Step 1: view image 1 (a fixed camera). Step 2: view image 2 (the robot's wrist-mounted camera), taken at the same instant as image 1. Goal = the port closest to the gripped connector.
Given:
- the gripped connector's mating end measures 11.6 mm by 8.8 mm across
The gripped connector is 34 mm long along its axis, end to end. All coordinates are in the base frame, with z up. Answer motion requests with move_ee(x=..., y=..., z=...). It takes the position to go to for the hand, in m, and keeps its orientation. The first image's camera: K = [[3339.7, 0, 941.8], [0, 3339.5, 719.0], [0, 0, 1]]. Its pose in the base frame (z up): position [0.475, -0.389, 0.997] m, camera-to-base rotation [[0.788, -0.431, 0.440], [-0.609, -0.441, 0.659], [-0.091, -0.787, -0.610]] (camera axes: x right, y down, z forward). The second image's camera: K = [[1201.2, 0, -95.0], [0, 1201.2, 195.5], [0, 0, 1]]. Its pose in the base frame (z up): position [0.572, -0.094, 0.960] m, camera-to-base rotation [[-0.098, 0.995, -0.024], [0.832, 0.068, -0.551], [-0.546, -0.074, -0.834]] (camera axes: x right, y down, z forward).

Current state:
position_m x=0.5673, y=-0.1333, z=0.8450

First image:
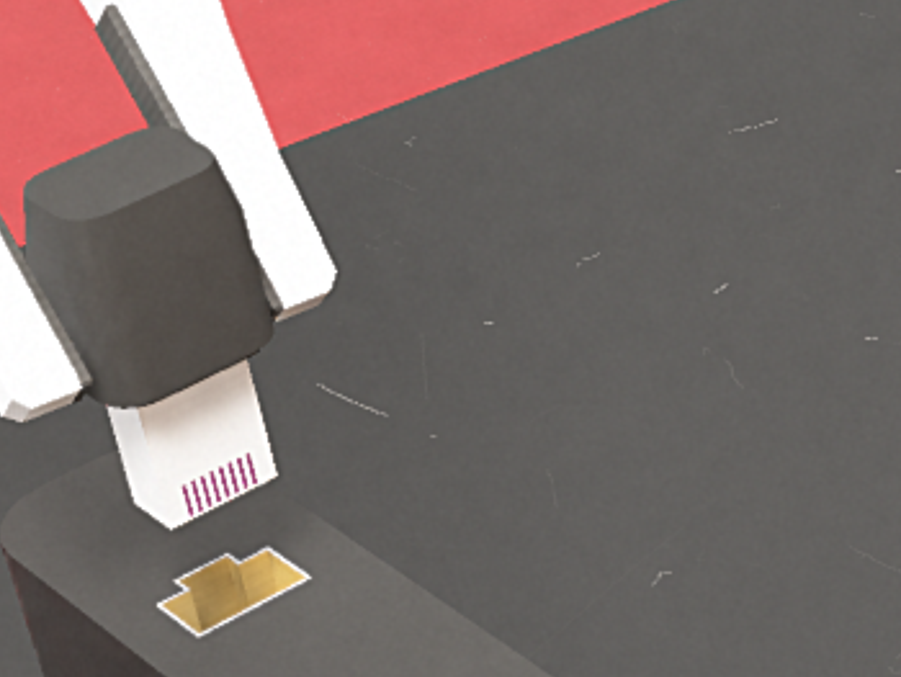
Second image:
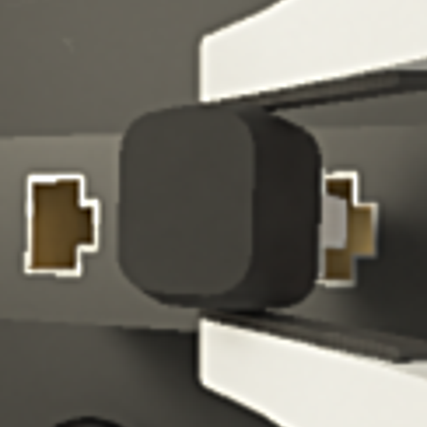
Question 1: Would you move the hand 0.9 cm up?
move_ee(x=0.5673, y=-0.1333, z=0.8540)

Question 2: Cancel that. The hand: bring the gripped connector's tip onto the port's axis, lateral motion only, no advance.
move_ee(x=0.5673, y=-0.1333, z=0.8450)
